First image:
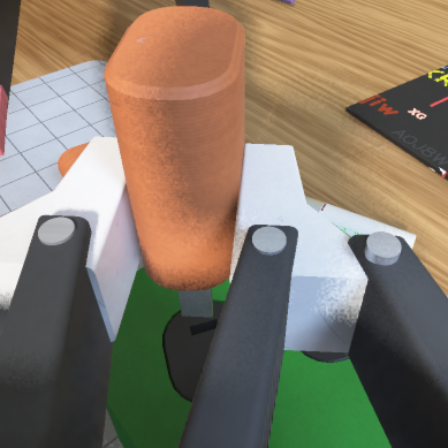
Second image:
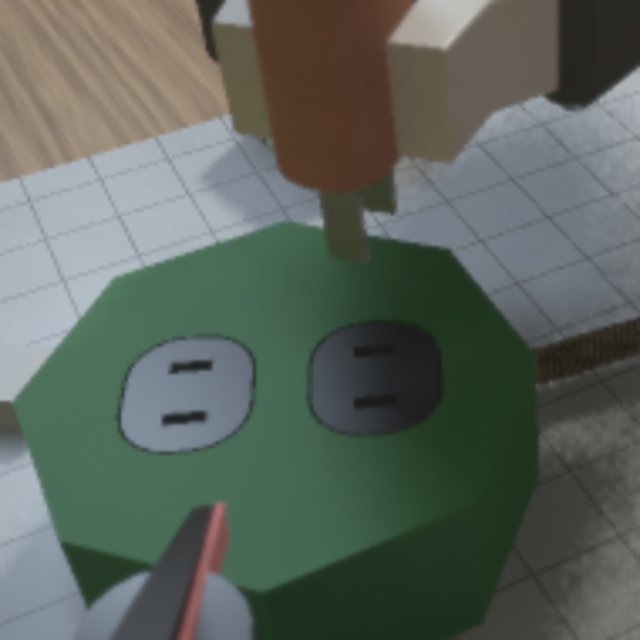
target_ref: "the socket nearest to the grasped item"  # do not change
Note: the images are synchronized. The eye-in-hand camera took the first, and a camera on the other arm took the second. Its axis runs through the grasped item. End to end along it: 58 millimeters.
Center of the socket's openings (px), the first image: x=210, y=347
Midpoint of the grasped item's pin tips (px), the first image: x=201, y=289
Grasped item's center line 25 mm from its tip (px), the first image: x=194, y=207
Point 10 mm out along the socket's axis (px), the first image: x=208, y=326
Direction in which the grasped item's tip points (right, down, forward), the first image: [-0.04, 0.76, 0.65]
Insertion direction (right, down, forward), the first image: [-0.04, 0.76, 0.65]
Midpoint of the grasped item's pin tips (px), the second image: x=364, y=234
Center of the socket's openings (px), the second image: x=375, y=375
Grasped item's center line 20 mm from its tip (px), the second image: x=349, y=127
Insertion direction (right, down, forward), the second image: [0.05, 0.74, 0.67]
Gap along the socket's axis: 28.8 mm
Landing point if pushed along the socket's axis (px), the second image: x=381, y=365
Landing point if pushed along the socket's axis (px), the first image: x=208, y=357
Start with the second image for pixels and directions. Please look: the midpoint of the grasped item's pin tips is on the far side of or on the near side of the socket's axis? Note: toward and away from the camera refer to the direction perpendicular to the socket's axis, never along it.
Far side
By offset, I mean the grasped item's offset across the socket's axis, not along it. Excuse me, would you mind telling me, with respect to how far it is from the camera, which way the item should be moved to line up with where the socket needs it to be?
Nearer the camera
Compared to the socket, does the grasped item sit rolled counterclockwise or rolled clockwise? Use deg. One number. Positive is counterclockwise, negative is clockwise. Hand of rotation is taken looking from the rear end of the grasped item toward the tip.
-22
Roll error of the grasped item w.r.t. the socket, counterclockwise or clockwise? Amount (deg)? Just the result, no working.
22° clockwise
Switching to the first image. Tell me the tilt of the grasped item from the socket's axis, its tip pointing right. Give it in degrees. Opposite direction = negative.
0
